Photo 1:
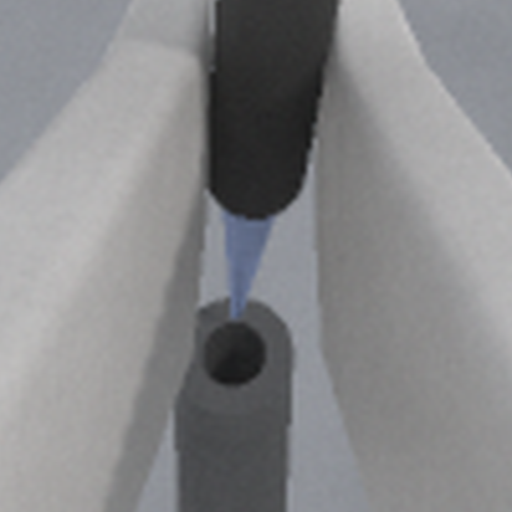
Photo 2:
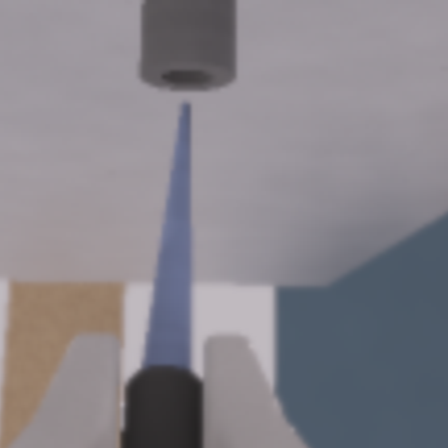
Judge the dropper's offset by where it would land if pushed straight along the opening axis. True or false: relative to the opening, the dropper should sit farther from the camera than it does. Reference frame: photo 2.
False

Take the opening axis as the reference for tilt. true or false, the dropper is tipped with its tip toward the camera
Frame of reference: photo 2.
false

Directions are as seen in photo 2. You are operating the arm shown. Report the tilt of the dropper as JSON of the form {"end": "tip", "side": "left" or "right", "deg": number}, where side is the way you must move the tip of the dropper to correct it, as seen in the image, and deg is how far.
{"end": "tip", "side": "left", "deg": 2}

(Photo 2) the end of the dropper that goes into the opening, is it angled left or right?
right

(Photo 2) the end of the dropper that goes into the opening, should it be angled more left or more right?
left
